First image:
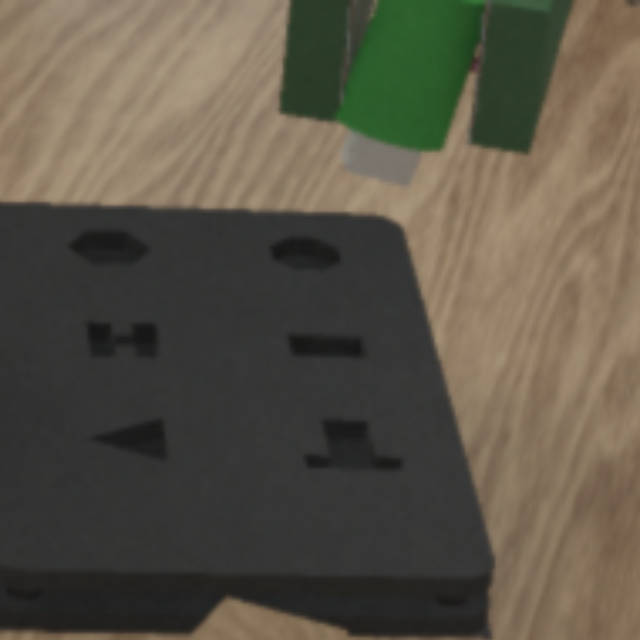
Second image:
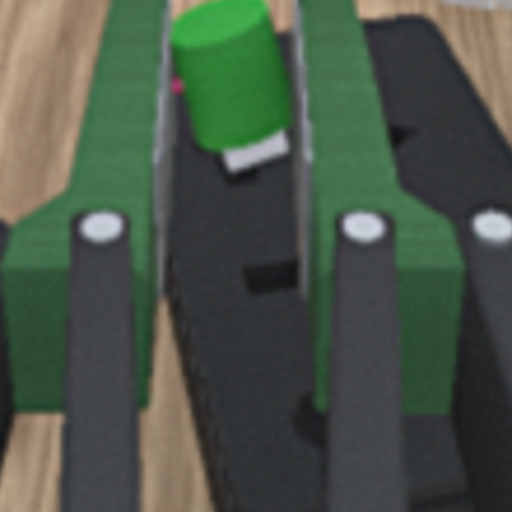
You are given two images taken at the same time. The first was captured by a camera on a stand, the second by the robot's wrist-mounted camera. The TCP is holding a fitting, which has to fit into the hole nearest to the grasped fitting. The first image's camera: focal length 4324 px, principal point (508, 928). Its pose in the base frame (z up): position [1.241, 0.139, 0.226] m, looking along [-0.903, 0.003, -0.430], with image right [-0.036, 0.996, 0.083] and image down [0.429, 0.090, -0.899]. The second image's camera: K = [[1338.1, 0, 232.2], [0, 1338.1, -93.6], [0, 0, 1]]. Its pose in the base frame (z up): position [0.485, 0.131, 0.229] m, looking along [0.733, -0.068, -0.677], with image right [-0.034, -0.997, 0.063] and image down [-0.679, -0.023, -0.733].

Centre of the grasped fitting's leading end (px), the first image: (374, 172)
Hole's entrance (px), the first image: (326, 345)
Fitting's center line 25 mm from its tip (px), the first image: (429, 17)
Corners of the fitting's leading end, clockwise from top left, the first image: (341, 156), (402, 173), (408, 187), (346, 171)
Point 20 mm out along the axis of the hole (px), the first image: (338, 226)
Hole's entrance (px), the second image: (275, 275)
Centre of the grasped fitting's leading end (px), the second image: (254, 149)
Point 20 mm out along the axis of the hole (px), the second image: (280, 193)
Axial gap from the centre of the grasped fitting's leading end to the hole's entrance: 29.7 mm
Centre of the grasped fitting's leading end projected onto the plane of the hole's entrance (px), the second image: (249, 274)
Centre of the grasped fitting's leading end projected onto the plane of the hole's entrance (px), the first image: (356, 350)
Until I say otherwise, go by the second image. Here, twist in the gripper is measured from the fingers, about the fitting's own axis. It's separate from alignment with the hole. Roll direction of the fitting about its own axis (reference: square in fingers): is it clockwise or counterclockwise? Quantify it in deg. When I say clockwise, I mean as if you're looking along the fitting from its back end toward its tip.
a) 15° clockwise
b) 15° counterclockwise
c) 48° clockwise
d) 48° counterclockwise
b
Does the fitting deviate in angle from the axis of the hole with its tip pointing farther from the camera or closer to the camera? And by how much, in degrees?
Farther, 7°
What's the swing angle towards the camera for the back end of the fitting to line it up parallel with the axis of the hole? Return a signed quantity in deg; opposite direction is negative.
-7
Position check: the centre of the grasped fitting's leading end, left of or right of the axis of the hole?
Left
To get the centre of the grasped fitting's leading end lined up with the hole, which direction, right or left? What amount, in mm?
Right, 4.6 mm
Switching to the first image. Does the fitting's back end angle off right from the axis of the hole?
Yes
